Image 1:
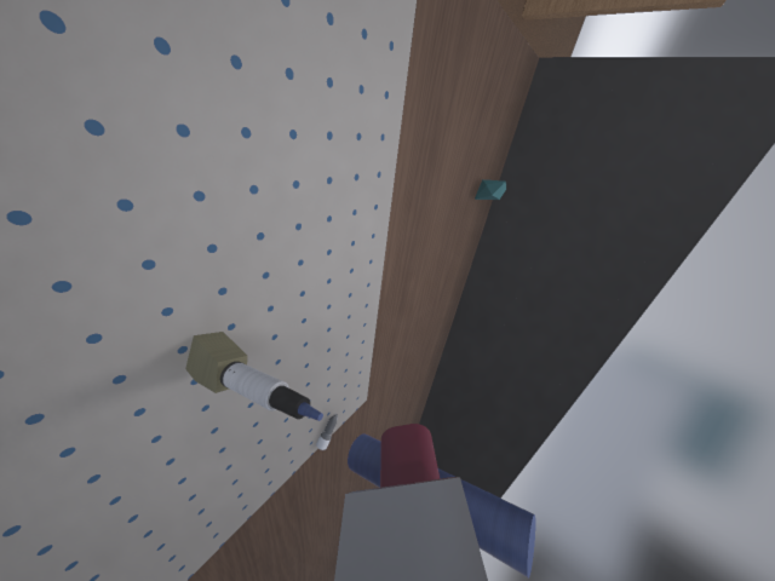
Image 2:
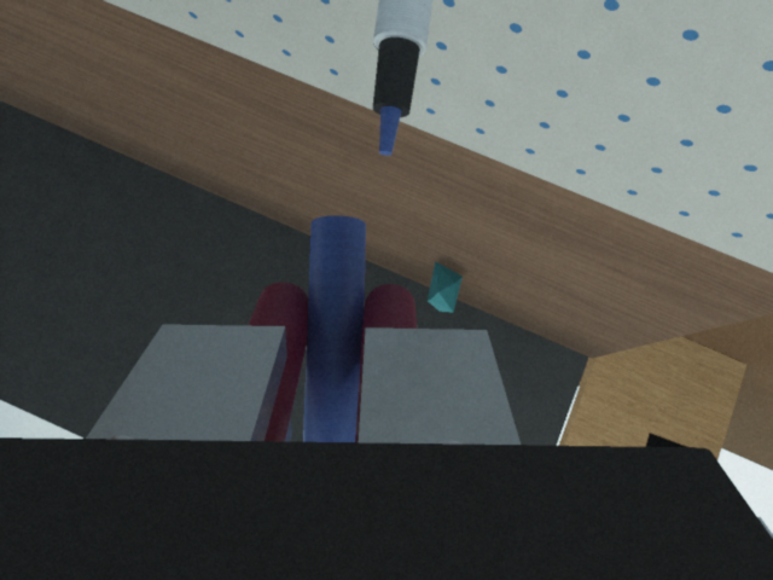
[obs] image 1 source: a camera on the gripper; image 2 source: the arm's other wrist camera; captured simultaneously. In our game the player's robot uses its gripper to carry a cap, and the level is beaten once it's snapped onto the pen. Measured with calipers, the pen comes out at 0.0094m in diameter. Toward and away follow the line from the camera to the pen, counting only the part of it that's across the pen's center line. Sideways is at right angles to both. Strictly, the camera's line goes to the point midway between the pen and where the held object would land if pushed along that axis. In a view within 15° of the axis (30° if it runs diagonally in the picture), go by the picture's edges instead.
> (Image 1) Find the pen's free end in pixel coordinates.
(320, 417)
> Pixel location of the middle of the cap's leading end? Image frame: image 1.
(358, 451)
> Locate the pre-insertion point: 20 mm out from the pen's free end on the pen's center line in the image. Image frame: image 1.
(363, 438)
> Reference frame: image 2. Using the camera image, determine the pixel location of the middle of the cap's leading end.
(338, 222)
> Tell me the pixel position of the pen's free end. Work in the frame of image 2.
(385, 153)
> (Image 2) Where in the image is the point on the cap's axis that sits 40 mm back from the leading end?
(333, 408)
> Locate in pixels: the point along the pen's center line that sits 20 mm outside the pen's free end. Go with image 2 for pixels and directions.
(373, 241)
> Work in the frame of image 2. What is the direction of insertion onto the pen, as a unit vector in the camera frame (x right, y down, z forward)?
[0.13, -0.99, 0.10]
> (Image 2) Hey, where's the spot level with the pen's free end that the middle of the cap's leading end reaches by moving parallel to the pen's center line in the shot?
(349, 147)
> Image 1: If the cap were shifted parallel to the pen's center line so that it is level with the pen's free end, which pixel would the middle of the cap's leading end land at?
(323, 433)
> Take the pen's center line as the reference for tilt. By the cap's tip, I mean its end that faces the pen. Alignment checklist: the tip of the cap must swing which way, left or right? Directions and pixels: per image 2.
right
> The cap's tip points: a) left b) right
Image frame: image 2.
a
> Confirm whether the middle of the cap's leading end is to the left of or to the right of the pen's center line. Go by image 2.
Left
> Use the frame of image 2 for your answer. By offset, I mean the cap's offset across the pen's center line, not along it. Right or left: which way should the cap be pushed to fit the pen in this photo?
It should be pushed to the right.
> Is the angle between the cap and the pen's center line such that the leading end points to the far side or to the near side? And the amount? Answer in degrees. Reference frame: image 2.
Far side, 4°
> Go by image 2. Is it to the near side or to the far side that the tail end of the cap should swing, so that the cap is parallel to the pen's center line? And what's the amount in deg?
Far side, 4°
